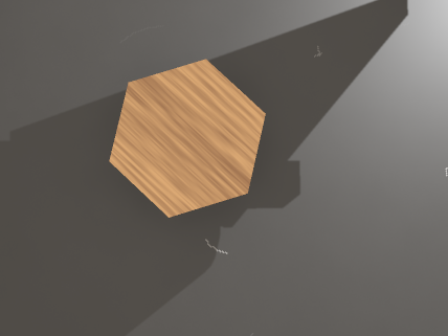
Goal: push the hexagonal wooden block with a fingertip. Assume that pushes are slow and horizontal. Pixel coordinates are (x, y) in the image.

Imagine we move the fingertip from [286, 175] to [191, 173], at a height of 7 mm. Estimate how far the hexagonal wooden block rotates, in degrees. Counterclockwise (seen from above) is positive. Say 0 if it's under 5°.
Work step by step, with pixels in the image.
In the image, it goes mostly left.
The center of mass is at [188, 139].
The push's line passes below the center of mass.
Pushing left, below the center of mass, turns it clockwise.
Answer: -27
